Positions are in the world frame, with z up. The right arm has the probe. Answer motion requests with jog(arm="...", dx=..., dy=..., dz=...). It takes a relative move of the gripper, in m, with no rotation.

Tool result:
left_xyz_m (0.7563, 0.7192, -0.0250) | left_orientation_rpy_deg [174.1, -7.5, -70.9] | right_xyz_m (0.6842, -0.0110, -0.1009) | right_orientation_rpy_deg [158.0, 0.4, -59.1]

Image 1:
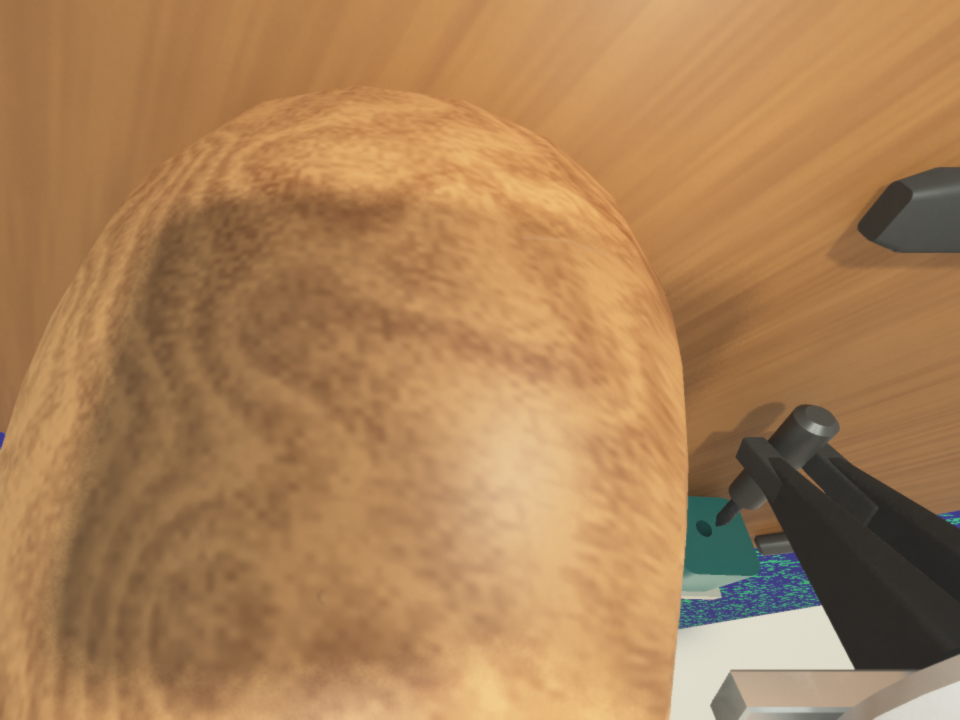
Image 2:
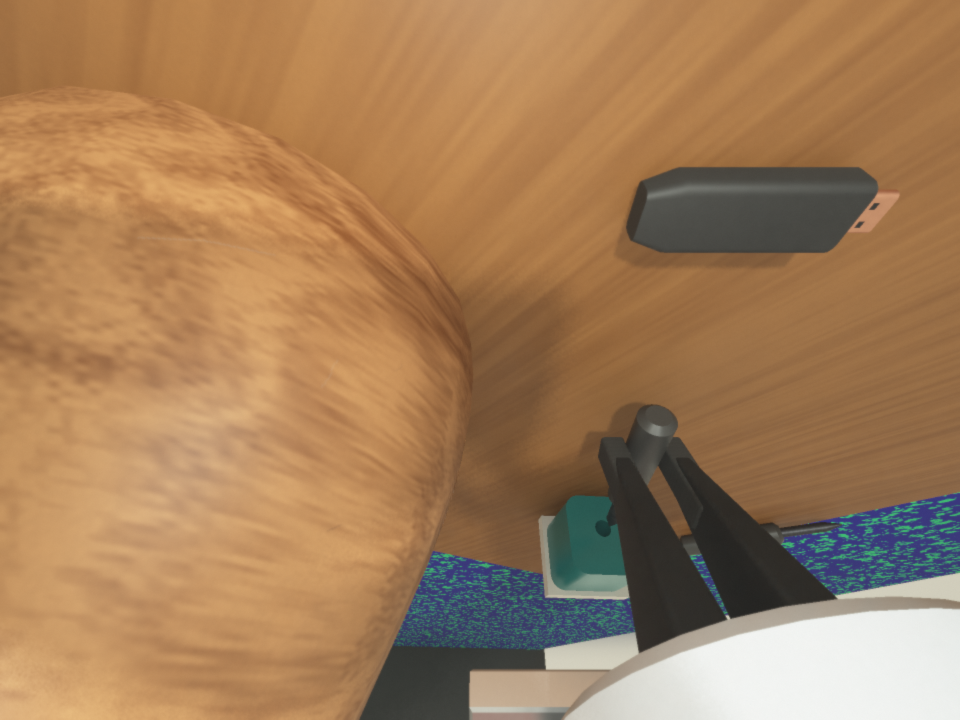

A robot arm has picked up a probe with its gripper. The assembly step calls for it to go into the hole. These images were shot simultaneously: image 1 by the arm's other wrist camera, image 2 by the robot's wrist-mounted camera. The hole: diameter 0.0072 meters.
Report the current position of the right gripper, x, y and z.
(0.6842, -0.0110, -0.1009)
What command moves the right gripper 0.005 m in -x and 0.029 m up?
jog(arm="right", dx=-0.0050, dy=0.0000, dz=0.0290)
